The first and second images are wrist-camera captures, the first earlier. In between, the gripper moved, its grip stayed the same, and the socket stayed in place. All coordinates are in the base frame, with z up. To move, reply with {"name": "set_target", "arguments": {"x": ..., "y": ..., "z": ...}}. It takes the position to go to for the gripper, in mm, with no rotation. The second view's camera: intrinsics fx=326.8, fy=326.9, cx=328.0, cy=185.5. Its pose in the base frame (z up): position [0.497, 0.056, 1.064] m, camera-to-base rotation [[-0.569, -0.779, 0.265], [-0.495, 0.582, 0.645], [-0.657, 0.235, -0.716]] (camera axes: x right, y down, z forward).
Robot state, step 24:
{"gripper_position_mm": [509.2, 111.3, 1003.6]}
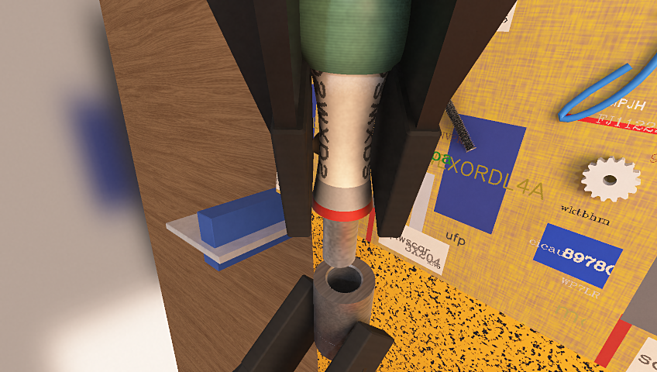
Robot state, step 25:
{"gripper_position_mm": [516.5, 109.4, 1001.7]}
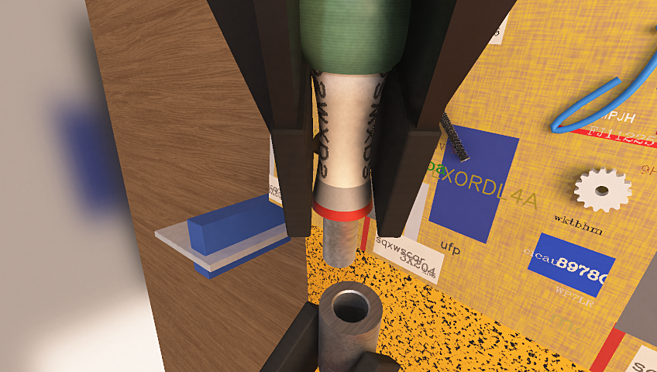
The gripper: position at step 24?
[509.2, 111.3, 1003.6]
